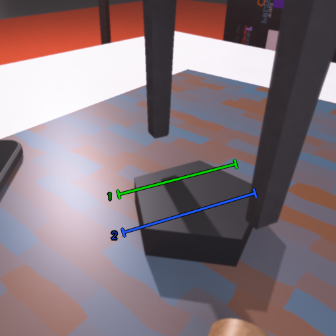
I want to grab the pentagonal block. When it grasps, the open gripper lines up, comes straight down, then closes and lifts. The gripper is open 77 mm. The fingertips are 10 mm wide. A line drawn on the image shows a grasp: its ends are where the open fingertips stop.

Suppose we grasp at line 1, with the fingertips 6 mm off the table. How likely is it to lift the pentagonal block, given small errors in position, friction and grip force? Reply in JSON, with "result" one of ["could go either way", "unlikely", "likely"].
{"result": "unlikely"}
